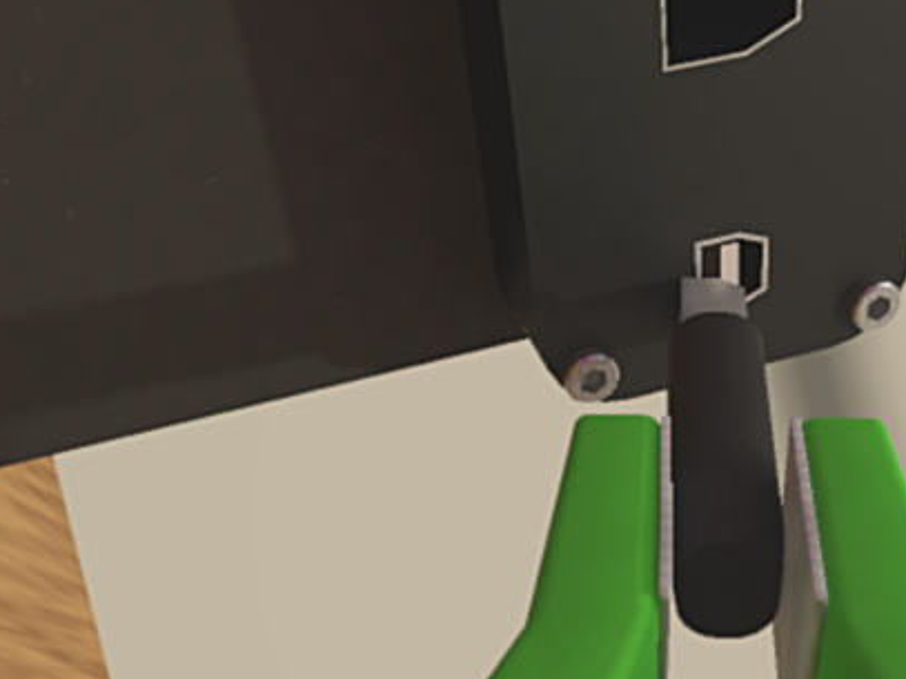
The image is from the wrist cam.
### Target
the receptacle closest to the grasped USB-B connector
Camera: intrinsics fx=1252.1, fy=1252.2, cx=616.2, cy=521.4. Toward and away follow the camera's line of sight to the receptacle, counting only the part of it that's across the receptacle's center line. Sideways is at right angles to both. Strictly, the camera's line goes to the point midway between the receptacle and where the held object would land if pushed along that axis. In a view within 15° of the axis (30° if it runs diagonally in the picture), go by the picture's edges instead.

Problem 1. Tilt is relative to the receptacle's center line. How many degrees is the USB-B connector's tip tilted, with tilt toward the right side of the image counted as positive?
16°
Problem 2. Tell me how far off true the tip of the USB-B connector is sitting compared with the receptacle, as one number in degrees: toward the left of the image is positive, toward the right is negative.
-16°
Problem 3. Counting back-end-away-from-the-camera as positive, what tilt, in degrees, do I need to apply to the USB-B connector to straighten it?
15 degrees
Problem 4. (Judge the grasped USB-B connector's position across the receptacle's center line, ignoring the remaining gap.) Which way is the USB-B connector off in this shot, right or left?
It's off to the left.
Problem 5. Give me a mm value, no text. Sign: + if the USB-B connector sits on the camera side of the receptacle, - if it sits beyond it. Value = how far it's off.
-0.8
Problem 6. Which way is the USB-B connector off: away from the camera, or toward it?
away
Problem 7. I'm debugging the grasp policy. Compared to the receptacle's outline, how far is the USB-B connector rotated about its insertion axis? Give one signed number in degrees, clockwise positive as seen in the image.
4°
